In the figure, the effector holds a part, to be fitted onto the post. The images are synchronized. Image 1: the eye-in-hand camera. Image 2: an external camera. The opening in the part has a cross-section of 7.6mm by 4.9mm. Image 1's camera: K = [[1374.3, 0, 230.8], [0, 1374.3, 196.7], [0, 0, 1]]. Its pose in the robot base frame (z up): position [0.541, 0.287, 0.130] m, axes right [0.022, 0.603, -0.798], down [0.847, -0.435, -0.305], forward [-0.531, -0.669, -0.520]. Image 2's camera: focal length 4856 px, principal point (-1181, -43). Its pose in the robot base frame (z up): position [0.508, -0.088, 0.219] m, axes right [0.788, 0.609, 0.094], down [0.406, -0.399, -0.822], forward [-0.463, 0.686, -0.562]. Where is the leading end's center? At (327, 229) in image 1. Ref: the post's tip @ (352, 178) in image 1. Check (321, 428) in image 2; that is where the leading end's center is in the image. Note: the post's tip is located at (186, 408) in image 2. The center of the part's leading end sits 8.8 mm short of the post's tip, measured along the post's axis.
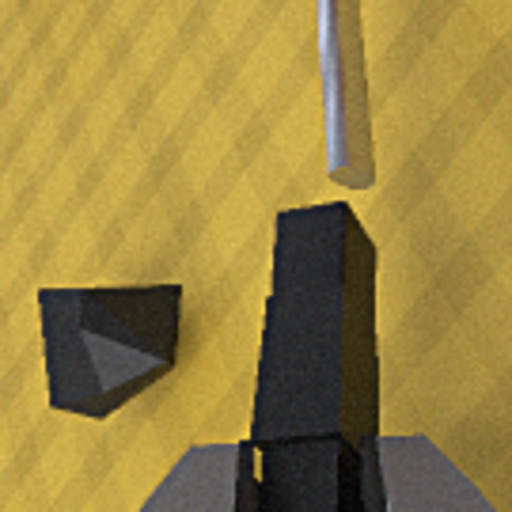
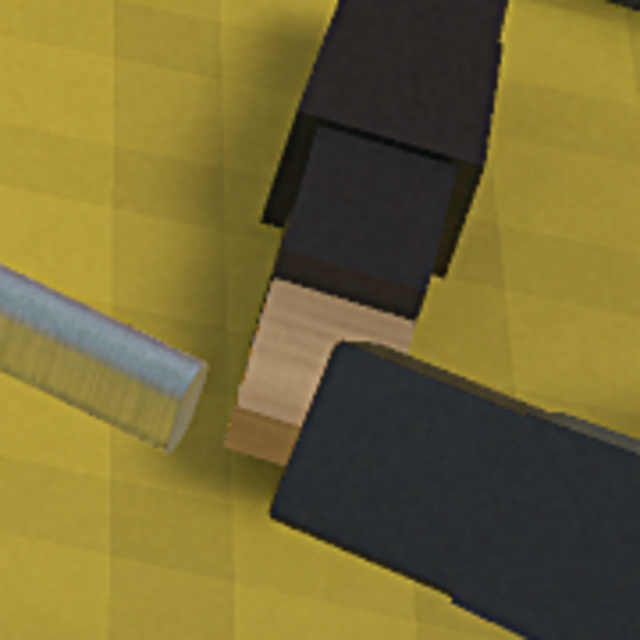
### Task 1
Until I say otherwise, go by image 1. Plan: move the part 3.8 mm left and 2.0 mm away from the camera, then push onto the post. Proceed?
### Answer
Not yet. That move goes the wrong way. Tilt the part's tail end 5.5 degrees right and 2.2 degrees away from the camera, pivoting on its leading end. Turn it 29.3 degrees counterclockwise, as seen from its tail end. Shift the part 3.8 mm right and 2.0 mm away from the camera. Then push it straight on.
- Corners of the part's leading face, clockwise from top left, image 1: (274, 210), (346, 198), (378, 248), (309, 259)
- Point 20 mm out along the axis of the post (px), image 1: (363, 312)
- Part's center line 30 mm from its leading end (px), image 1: (317, 446)
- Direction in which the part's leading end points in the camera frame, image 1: [0.08, -0.83, 0.55]
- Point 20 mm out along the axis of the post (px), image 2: (472, 548)
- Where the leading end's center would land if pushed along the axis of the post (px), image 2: (195, 368)
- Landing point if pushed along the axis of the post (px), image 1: (323, 172)
